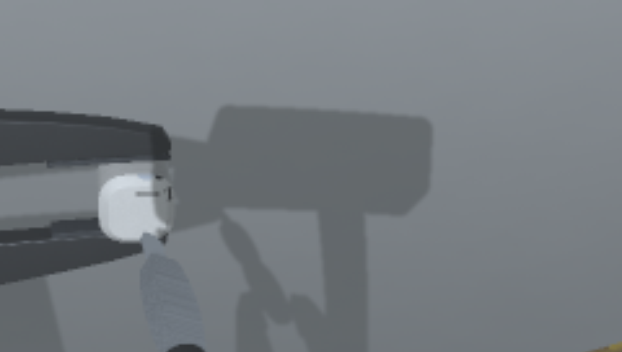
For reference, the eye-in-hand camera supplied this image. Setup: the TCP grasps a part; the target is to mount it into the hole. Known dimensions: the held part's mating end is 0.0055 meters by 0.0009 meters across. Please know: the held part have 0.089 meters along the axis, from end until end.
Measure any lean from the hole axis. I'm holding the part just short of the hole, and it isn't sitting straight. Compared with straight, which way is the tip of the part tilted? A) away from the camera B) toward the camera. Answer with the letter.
B
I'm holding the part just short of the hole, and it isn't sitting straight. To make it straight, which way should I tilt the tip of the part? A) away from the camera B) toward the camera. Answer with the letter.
A
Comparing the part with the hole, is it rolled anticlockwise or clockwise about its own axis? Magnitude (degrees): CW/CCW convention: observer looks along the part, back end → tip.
Hard to tell from this view: somewhere between 57° clockwise and 22° clockwise. A closer look or another angle would help.
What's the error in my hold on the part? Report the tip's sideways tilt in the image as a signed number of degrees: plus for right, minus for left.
-5°
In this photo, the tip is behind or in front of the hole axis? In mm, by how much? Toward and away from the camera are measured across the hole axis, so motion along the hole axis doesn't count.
in front, 2.4 mm
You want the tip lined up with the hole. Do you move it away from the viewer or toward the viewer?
away
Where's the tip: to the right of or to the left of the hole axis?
left
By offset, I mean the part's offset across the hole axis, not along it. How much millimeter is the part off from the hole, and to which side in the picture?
1.4 mm to the left
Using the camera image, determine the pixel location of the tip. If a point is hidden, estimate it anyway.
[149, 233]
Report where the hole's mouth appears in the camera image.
[147, 193]
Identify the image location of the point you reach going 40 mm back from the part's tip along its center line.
[182, 345]
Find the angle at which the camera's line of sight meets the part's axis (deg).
38°
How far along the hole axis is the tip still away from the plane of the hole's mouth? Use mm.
23.4 mm
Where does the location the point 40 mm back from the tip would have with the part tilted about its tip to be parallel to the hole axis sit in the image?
[165, 336]
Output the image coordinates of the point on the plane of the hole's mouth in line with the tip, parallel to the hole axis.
[141, 186]
